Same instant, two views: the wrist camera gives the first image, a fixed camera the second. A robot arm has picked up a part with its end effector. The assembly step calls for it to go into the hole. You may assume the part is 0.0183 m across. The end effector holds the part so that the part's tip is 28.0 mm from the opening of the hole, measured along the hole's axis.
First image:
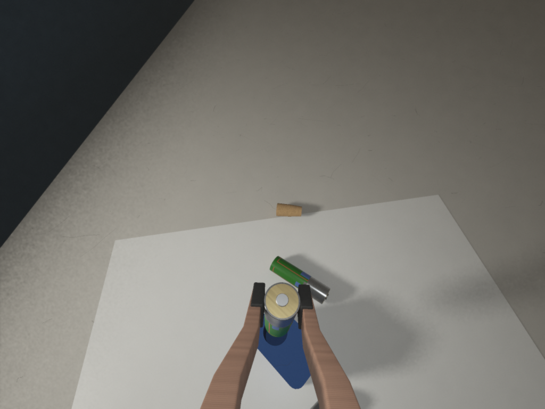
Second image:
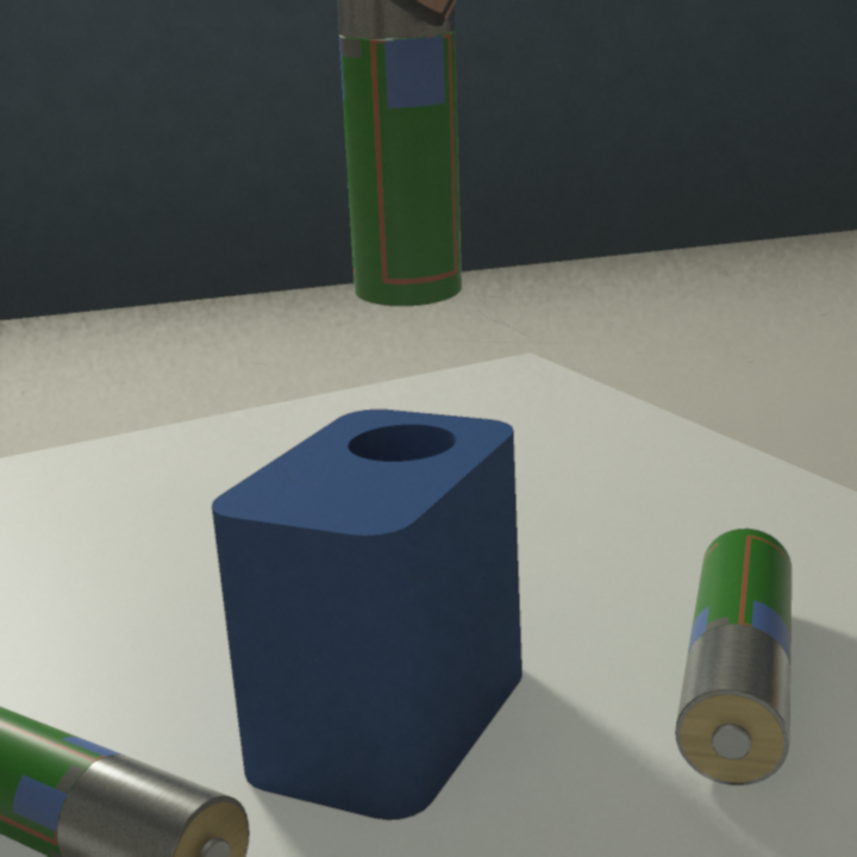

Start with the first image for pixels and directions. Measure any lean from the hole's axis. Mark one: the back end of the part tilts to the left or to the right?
right
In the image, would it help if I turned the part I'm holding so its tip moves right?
Yes
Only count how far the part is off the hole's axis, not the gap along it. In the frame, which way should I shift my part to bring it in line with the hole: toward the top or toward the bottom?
bottom
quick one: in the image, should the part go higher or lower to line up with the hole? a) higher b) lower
b
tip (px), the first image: (277, 322)
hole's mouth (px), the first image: (275, 331)
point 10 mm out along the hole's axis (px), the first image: (274, 329)
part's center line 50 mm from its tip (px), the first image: (280, 307)
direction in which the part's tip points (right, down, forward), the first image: [-0.02, 0.56, 0.83]
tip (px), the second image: (408, 291)
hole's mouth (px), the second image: (402, 442)
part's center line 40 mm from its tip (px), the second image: (397, 48)
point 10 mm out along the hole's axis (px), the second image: (398, 389)
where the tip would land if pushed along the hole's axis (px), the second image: (418, 445)
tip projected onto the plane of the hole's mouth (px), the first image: (278, 329)
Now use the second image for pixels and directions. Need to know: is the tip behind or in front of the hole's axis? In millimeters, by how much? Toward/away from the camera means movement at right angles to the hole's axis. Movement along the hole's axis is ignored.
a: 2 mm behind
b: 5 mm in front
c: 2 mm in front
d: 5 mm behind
c
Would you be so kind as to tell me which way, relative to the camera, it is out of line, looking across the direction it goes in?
Toward the camera
